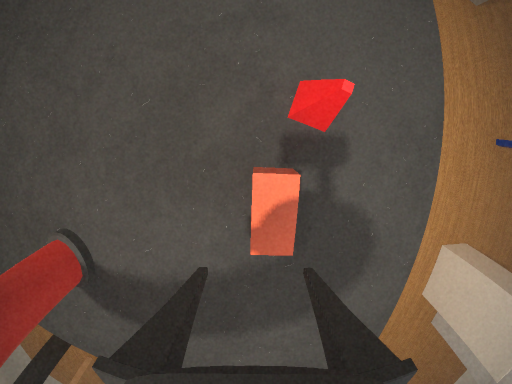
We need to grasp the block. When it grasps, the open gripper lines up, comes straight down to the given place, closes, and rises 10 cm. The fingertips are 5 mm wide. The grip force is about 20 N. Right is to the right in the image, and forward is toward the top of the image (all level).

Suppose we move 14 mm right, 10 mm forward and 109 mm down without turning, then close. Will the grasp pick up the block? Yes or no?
Yes

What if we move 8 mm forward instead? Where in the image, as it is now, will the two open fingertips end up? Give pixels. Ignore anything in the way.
(206, 257) and (304, 258)

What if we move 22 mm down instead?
(214, 251) and (297, 252)

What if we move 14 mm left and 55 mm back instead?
(197, 332) and (274, 335)

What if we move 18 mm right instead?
(240, 271) and (334, 268)

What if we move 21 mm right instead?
(245, 271) and (338, 268)

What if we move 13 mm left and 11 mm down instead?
(191, 258) and (278, 261)

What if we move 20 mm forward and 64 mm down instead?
(222, 202) and (289, 203)

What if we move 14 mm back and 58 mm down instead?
(223, 245) and (288, 246)
